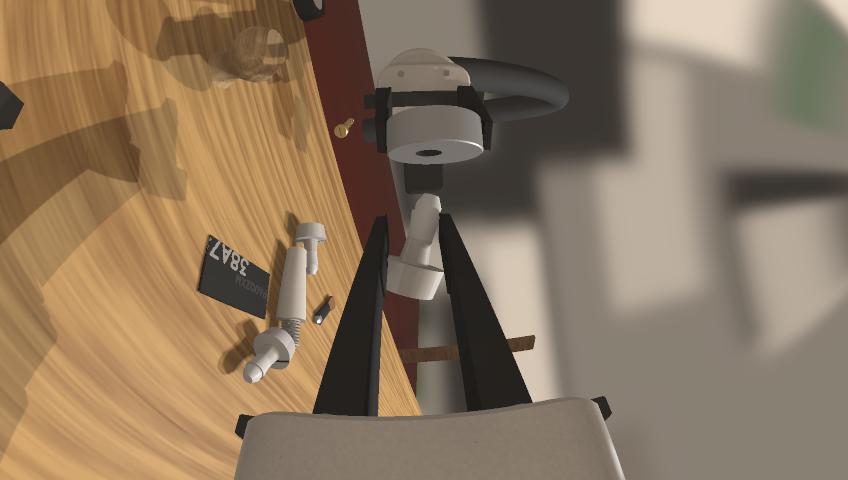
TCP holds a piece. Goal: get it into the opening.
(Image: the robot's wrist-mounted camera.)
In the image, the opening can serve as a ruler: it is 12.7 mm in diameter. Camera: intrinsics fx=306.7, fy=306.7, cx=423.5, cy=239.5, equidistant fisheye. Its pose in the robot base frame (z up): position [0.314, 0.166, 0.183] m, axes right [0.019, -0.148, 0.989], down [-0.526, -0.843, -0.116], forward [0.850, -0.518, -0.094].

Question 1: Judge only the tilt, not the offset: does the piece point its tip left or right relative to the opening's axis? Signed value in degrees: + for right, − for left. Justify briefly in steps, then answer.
Tip at [431, 195]
30 mm back along its center line: [414, 259]
If it were straight, that would be at [434, 261]
The difference has a component of 20.2 px left
At about 2.21 px/mm, that's 20.2 / 2.21 = 9.1 mm
Its tail end leans asin(9.1 / 30) = 18° that way, so its tip points right
=> 18

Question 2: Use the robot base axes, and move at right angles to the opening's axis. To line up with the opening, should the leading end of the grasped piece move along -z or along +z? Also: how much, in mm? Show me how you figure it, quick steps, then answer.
Move right ≈ -0.5 mm, along [0.02, -0.10, 1.00]
Move farther from the camera ≈ 4.7 mm, along [0.87, -0.49, -0.06]
z: -0.5 × 1.0 + 4.7 × -0.06 = -0.8 mm
=> 0.8 mm -z

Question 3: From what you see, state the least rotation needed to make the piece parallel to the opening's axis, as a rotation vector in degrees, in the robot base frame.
[-15, 9, 3]

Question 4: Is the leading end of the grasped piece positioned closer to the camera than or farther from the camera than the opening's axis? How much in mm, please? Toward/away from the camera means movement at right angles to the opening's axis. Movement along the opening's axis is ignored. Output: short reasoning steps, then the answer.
Tip at [431, 195], opening at [428, 153]
Gap along the axis ≈ 21.0 mm
Pushed straight in, it lands at [429, 150]
Its miss has a component of 2.5 px closer to the camera
Scale that way ≈ 0.53 px/mm
Offset = 2.5 / 0.53 = 4.7 mm
=> 4.7 mm closer

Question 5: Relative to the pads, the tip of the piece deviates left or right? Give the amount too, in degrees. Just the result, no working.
18° right
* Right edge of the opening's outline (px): [442, 152]
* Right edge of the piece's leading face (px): [439, 197]
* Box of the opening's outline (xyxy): [415, 149, 442, 156]
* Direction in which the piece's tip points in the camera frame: [0.26, -0.96, -0.01]
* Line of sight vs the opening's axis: 76°
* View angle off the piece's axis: 82°
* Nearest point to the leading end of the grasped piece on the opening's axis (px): [430, 196]
